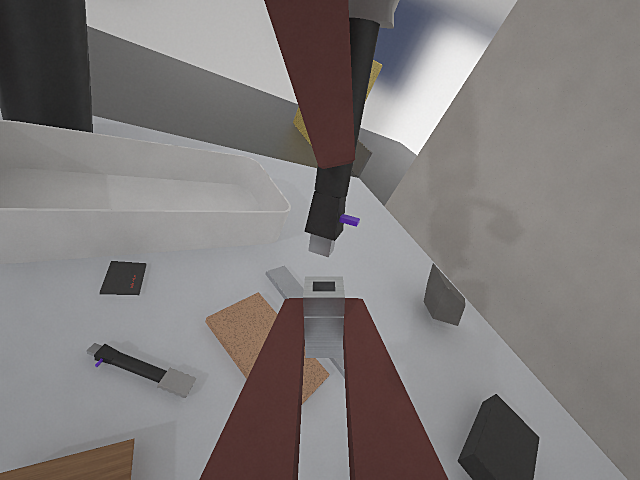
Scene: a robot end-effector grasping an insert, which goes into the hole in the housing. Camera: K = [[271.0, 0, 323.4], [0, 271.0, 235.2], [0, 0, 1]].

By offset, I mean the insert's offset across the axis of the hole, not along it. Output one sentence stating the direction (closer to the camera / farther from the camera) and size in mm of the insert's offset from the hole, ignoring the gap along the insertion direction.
The insert is 1.2 mm closer to the camera.
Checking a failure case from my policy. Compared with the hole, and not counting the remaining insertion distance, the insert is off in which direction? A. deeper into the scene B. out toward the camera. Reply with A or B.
B
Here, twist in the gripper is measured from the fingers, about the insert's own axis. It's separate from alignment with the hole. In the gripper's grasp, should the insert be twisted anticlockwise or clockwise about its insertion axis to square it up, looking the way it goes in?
Anticlockwise
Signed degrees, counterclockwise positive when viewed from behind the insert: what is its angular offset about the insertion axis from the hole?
-21
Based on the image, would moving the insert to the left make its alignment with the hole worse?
Yes
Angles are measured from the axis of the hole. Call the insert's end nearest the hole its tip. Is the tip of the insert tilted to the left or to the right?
The tip is tilted to the left.
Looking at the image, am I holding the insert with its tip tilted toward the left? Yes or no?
Yes
